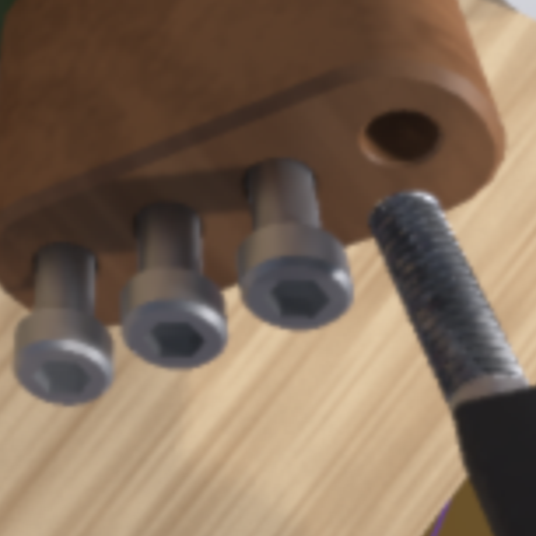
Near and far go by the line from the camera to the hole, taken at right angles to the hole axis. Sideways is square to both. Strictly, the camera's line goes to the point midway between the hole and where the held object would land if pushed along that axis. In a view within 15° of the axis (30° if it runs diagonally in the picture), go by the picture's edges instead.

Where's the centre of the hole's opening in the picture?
[401, 139]
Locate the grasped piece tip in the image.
[402, 214]
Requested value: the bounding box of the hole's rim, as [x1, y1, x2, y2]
[363, 112, 439, 164]
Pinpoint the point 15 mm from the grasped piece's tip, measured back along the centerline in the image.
[458, 331]
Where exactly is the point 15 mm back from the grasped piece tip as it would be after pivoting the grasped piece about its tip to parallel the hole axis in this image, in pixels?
[431, 331]
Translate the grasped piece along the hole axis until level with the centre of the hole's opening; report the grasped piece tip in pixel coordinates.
[381, 130]
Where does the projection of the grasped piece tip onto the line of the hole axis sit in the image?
[424, 224]
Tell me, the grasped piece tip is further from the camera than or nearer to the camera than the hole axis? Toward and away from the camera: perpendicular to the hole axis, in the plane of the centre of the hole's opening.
Nearer
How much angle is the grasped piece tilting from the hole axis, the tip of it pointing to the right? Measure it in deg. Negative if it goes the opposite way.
-9
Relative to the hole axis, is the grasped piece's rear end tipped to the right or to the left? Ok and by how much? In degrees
9° right
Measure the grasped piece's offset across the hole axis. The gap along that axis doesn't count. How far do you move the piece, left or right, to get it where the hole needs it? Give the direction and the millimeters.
2 mm right
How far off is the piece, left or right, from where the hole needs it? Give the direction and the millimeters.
2 mm left
